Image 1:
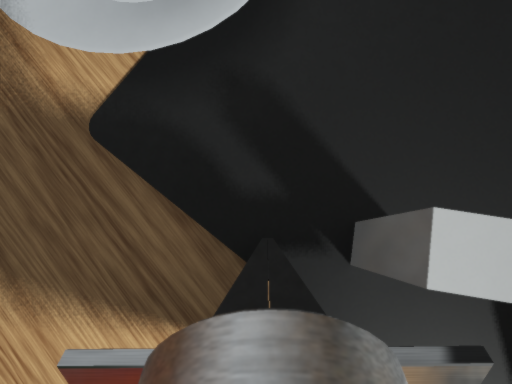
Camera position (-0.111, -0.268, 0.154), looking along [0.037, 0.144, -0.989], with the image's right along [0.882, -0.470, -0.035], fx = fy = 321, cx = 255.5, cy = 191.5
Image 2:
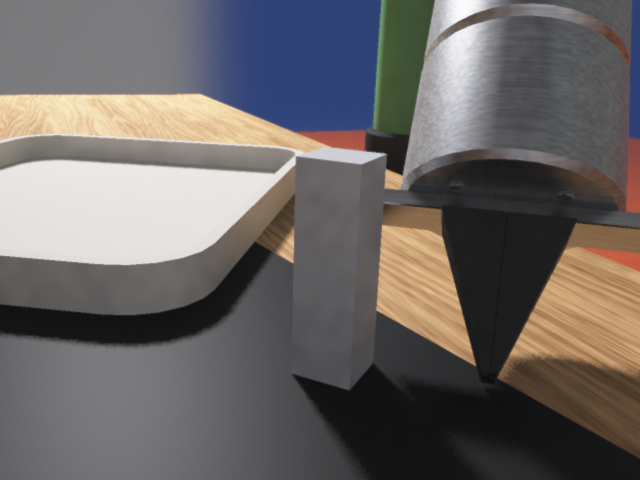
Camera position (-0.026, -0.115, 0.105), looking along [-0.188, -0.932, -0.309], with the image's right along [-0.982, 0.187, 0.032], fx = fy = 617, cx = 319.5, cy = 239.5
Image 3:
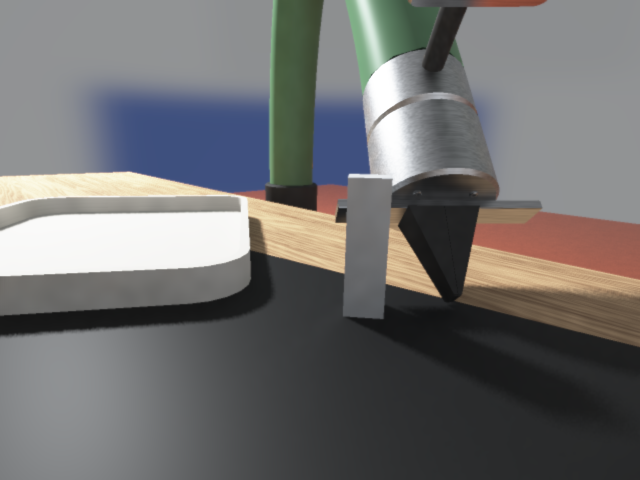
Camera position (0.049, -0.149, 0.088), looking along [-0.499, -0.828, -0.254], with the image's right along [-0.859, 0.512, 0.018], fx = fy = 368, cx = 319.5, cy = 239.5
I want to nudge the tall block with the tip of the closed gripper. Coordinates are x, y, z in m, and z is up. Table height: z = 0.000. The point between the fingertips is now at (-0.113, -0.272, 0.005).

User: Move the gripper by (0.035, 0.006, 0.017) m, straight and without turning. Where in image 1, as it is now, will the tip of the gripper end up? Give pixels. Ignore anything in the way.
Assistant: (334, 195)

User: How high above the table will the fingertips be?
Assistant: 0.022 m

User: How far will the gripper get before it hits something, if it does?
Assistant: About 0.025 m
